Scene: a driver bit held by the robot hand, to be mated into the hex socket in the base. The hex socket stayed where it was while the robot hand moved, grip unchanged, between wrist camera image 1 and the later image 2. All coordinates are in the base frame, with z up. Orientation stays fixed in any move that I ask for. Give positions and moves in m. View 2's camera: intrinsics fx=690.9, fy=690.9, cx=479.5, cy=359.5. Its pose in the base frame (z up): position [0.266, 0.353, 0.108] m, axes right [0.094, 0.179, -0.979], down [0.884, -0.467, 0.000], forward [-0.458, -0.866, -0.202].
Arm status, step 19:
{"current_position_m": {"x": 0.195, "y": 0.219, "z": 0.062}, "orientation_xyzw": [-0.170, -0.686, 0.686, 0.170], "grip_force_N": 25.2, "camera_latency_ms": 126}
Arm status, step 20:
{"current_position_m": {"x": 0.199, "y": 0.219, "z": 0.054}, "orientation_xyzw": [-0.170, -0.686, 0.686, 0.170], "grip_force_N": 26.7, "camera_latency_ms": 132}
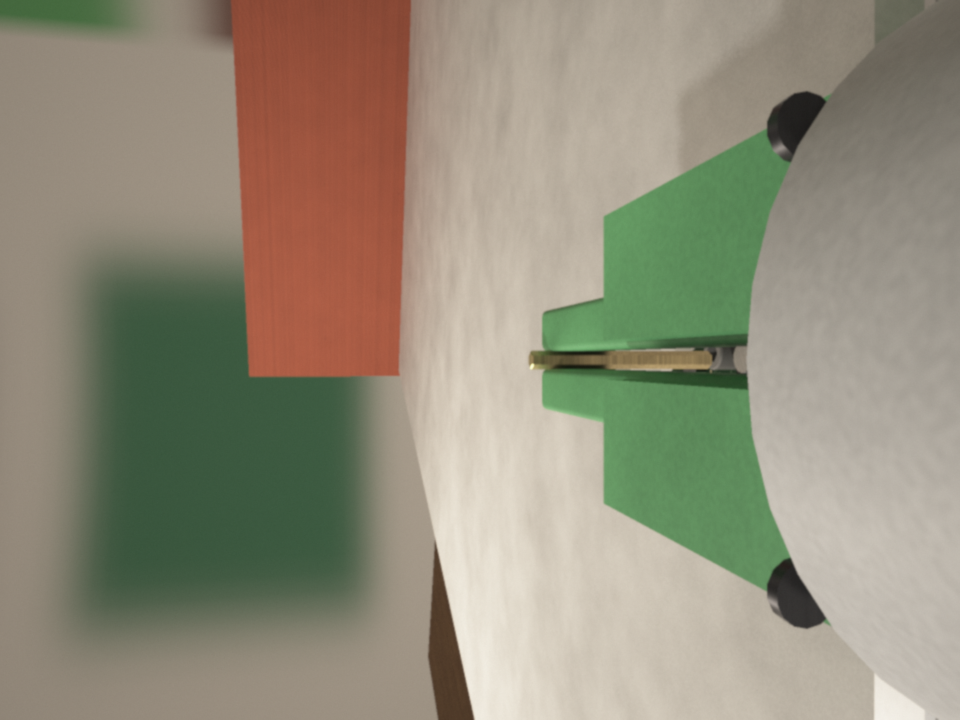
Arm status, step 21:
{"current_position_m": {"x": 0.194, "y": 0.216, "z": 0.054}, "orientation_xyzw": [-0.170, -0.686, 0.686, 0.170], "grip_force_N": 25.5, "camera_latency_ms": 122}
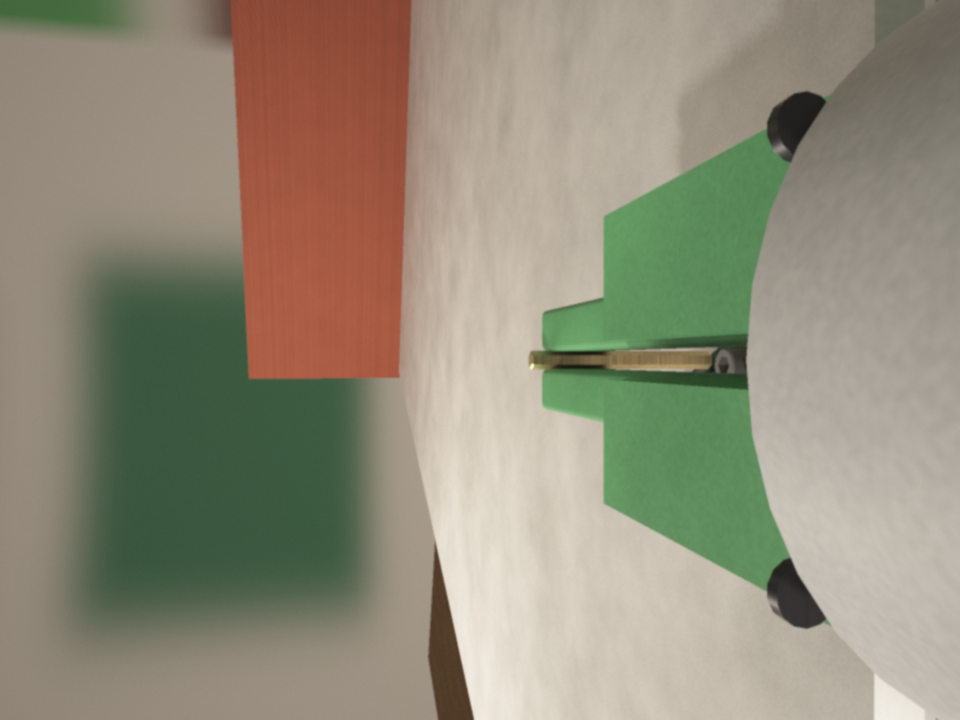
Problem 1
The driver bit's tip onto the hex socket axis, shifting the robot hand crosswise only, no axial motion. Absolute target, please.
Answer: {"x": 0.195, "y": 0.215, "z": 0.054}
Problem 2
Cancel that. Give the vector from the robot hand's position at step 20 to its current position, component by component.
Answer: {"x": -0.005, "y": -0.003, "z": 0.000}
